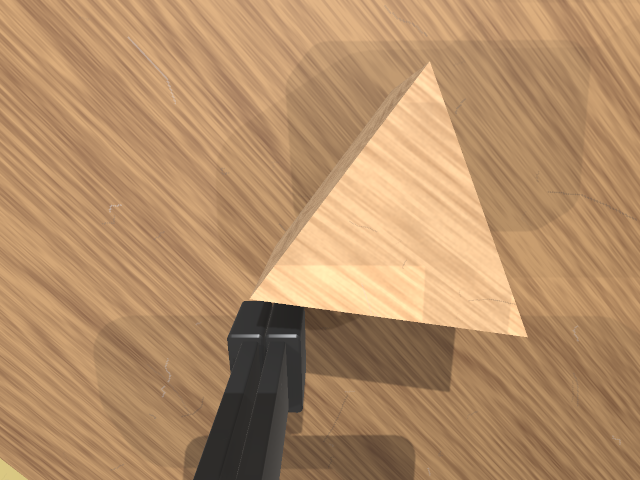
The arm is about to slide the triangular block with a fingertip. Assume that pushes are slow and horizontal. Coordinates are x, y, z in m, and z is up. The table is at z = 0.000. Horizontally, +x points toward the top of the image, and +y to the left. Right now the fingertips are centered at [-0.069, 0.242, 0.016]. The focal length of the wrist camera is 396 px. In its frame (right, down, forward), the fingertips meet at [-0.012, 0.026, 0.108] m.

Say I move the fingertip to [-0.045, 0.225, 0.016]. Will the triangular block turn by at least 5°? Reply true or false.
true

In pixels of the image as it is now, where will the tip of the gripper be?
[338, 249]

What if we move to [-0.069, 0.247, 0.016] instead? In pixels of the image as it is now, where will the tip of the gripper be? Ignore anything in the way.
[257, 335]

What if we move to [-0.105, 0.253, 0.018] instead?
[237, 452]

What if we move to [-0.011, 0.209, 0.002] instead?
[397, 112]

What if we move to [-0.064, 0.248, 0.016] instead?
[252, 318]

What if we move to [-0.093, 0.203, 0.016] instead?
[413, 412]
